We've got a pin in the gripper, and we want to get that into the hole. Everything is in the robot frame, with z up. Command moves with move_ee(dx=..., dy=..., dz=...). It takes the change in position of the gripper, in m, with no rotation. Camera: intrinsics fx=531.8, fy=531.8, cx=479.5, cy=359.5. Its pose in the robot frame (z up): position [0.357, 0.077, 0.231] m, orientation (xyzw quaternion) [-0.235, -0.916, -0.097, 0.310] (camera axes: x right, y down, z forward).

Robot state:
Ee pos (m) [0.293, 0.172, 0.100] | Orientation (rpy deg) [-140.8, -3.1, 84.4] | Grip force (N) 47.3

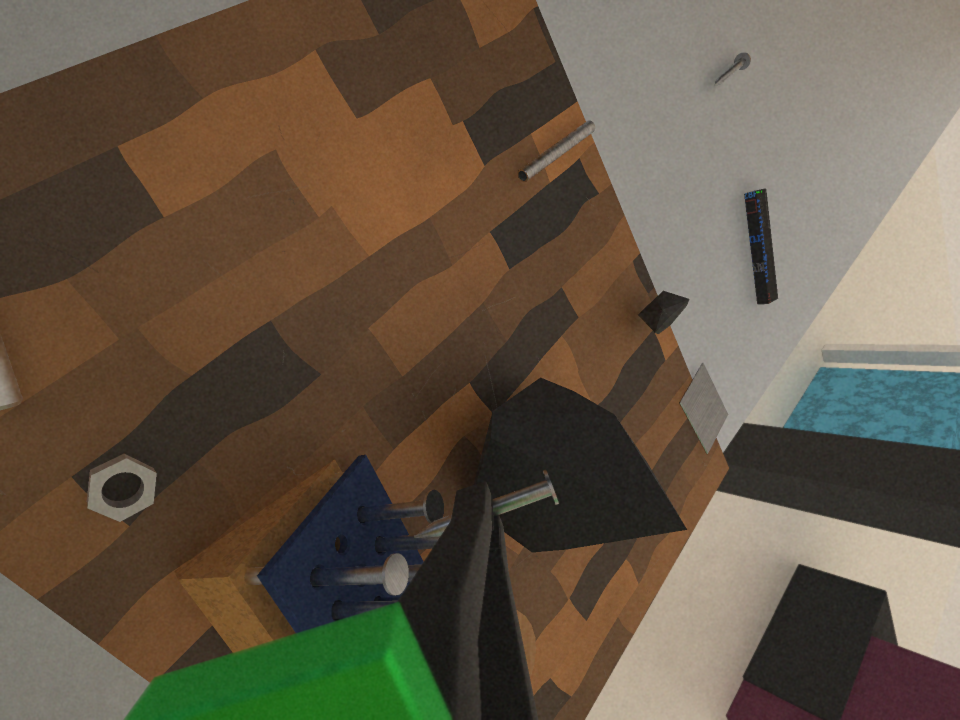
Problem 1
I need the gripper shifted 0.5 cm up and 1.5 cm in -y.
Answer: move_ee(dx=0.000, dy=-0.015, dz=0.005)
